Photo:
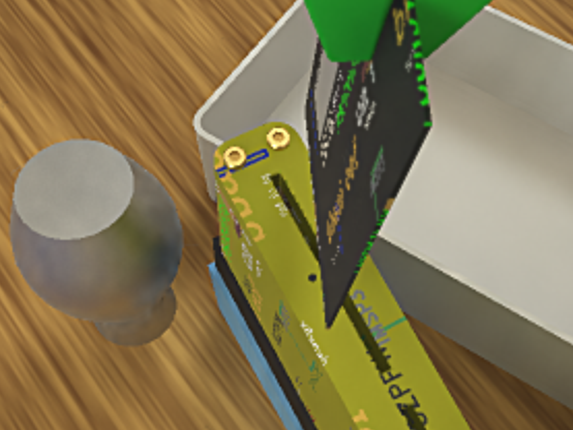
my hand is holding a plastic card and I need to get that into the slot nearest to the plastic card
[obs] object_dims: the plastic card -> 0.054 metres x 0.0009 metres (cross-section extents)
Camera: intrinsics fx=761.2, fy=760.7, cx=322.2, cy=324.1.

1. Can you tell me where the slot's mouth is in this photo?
(329, 269)
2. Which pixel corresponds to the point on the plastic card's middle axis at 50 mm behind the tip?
(351, 91)
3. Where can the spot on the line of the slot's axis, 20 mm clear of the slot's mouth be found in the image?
(339, 239)
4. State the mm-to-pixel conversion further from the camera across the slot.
3.9
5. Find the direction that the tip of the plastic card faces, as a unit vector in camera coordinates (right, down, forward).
[-0.12, 0.27, 0.95]
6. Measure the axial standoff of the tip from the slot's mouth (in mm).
12.8 mm
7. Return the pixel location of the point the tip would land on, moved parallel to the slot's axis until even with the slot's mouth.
(311, 236)
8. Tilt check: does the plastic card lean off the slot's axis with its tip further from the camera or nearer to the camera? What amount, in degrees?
nearer, 1°
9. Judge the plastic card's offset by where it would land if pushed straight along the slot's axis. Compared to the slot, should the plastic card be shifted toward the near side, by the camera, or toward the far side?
Toward the near side, 7.2 mm.
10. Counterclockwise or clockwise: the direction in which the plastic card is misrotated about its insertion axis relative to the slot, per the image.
clockwise
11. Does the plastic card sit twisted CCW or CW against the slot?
It sits twisted 24° CW.
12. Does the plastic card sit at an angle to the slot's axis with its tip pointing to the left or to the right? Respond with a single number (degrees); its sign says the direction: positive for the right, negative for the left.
-1
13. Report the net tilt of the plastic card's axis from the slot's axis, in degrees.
2°
